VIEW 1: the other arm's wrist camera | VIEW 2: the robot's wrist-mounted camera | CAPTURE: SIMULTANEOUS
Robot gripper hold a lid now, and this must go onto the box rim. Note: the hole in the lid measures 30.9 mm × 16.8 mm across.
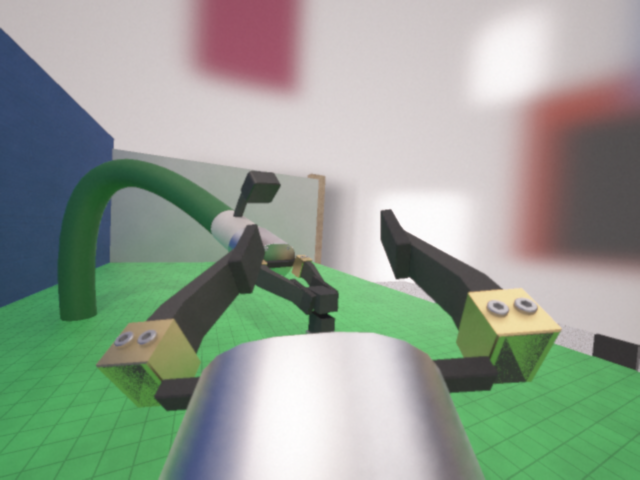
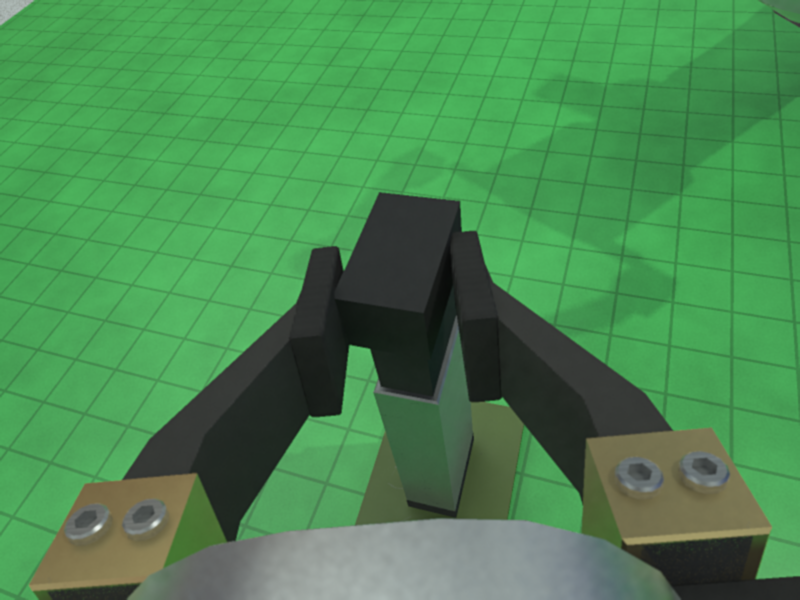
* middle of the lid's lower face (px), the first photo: [320, 307]
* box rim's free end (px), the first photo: [321, 314]
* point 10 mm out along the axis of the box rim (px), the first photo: [322, 304]
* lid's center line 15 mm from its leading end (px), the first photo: [321, 293]
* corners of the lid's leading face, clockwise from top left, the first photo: [304, 303], [321, 302], [338, 311], [319, 314]
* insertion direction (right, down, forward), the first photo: [-0.05, 1.00, 0.04]
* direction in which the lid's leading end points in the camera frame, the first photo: [-0.05, 1.00, 0.04]
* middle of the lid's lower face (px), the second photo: [407, 296]
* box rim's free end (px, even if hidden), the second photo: [412, 303]
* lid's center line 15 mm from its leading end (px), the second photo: [401, 257]
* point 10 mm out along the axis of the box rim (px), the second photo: [407, 279]
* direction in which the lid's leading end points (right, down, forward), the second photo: [0.12, 0.62, 0.77]
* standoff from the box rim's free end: 6.2 mm
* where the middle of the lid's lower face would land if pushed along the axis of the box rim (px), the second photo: [410, 311]
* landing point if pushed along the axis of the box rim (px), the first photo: [320, 313]

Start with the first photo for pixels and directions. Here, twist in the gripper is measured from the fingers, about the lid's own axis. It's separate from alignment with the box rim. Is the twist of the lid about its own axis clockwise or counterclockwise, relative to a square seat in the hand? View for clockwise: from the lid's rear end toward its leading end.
clockwise

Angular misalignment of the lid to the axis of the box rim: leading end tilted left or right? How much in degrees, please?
right, 1°

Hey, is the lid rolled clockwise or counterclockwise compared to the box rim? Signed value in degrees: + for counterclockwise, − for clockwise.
0

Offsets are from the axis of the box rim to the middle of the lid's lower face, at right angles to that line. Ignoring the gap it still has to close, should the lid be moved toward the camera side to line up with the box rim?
Yes

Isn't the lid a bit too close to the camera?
No

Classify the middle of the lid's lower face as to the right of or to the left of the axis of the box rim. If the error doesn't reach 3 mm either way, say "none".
none
